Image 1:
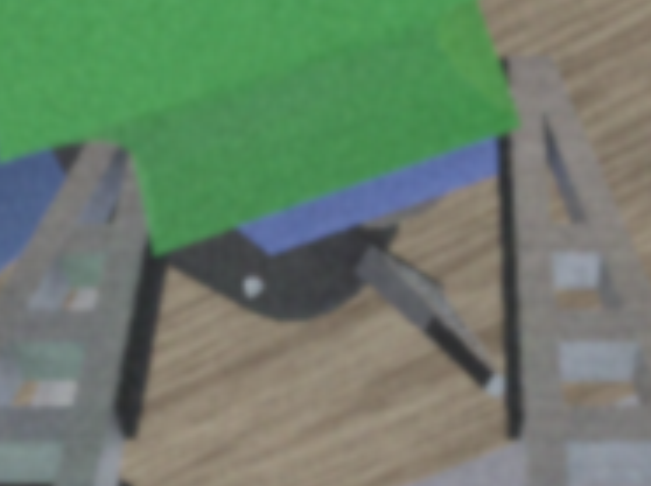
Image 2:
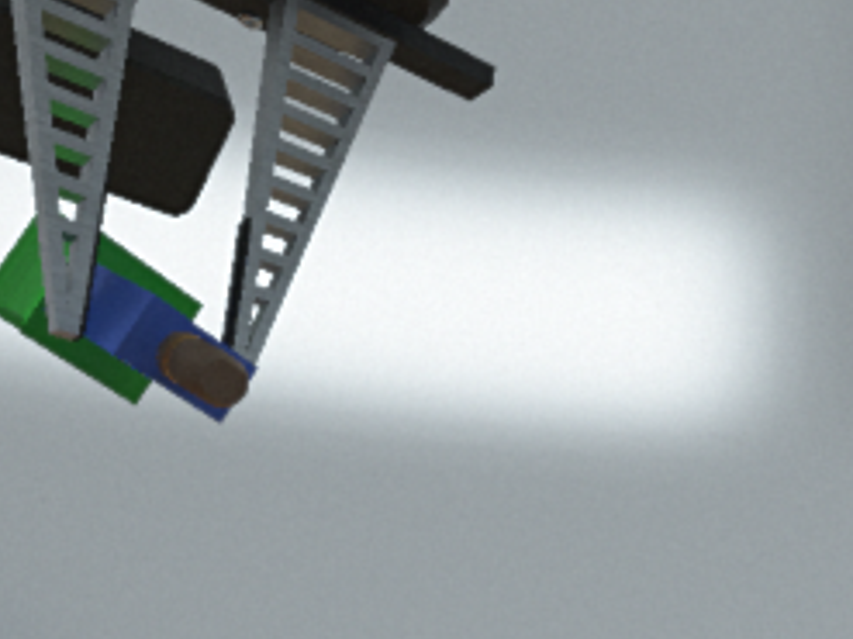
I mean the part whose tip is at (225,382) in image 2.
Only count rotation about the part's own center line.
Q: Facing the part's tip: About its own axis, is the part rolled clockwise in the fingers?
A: yes
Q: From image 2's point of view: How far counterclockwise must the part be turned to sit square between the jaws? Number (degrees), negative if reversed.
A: 18
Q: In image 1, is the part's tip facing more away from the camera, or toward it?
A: away
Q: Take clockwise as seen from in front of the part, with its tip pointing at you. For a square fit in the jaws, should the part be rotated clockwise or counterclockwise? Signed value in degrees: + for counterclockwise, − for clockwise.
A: 18
